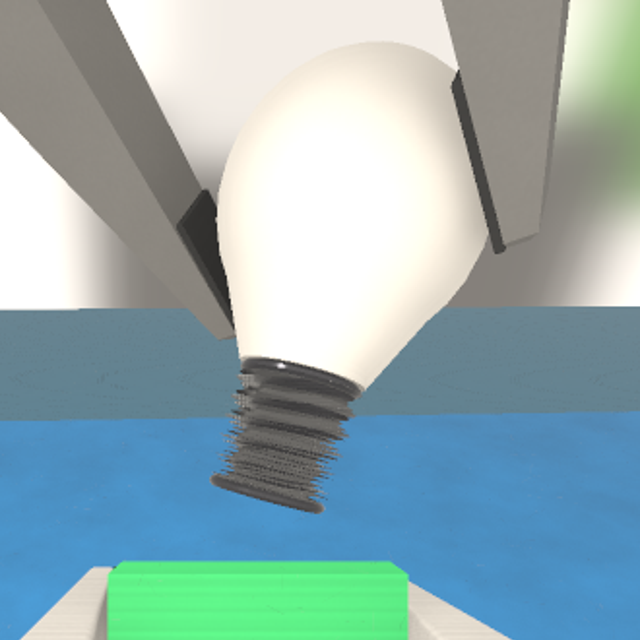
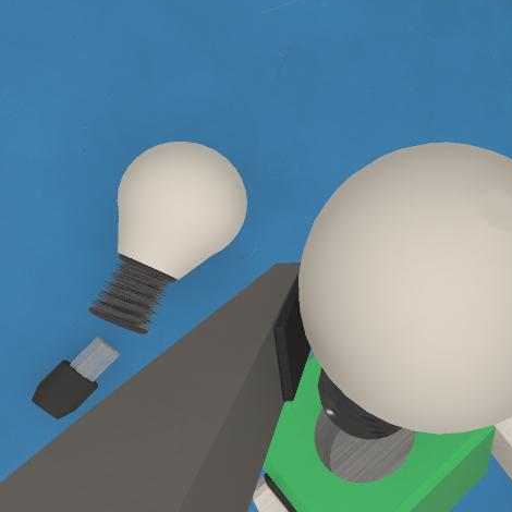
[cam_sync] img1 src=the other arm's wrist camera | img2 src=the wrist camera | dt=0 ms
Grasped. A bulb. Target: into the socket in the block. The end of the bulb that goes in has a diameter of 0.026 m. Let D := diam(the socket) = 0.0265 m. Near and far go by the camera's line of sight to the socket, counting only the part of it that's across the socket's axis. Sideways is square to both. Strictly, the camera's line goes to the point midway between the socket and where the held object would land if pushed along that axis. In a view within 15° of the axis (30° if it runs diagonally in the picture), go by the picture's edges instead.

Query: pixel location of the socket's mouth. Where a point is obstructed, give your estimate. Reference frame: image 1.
[239, 566]
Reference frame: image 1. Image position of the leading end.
[264, 498]
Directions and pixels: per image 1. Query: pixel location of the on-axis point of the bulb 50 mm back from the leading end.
[338, 252]
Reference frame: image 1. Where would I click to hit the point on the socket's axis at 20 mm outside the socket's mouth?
[239, 469]
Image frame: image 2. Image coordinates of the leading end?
[368, 390]
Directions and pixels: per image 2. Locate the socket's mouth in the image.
[365, 430]
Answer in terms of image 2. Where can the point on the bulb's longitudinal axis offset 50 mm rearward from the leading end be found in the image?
[432, 303]
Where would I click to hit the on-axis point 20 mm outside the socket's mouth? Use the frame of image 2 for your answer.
[355, 407]
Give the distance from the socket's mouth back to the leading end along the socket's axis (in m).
0.014 m
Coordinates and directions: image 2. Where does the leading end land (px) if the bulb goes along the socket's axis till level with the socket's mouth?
[374, 408]
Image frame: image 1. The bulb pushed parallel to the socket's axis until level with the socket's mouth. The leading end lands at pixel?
[265, 566]
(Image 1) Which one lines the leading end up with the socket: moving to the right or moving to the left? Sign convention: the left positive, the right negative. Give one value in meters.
0.005
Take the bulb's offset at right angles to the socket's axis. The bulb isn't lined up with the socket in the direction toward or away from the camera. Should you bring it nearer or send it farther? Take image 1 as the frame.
Nearer
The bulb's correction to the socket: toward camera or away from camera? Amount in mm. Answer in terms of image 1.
Toward camera, 4 mm.
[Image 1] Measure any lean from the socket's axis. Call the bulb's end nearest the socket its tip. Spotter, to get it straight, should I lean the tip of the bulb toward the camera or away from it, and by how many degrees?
Toward the camera, 11°
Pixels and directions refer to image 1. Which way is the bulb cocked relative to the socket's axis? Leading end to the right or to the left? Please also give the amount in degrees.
left, 17 deg
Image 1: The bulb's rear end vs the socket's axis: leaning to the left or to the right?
right
